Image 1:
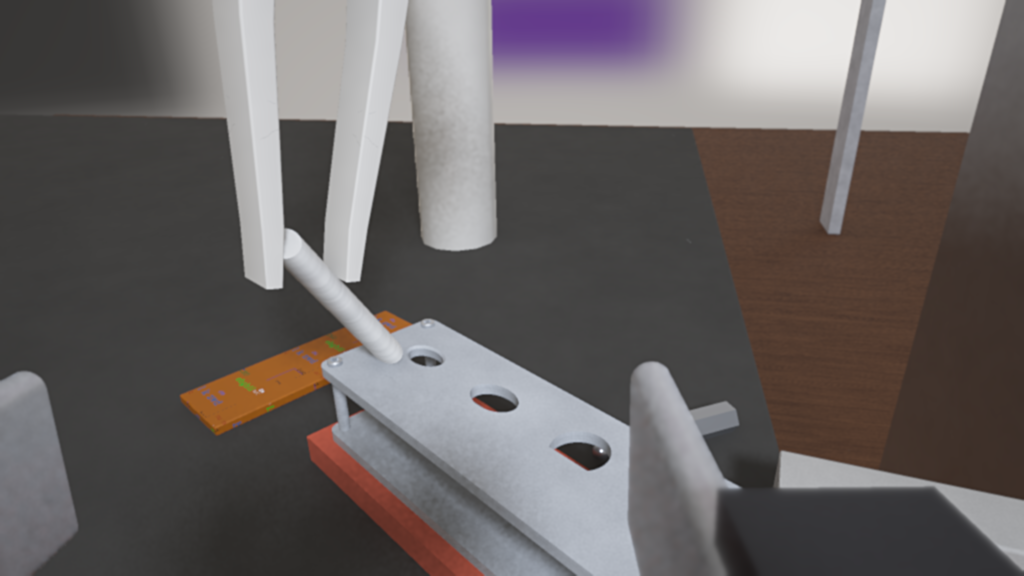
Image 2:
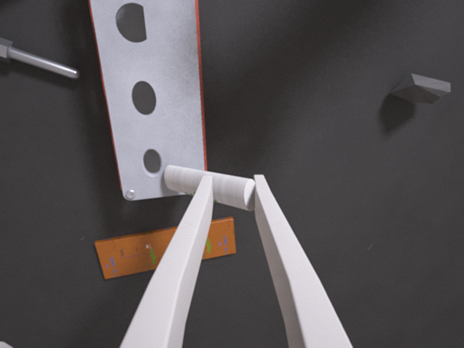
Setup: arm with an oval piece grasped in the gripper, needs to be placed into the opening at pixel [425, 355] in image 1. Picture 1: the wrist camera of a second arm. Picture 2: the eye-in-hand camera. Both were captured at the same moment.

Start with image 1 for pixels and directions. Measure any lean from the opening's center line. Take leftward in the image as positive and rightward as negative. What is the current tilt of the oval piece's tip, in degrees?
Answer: -23°
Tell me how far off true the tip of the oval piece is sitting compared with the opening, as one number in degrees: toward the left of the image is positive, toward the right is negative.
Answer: -23°
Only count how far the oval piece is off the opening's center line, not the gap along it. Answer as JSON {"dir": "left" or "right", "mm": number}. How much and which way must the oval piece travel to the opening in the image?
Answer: {"dir": "right", "mm": 16}
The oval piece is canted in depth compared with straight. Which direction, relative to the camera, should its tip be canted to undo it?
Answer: Toward the camera
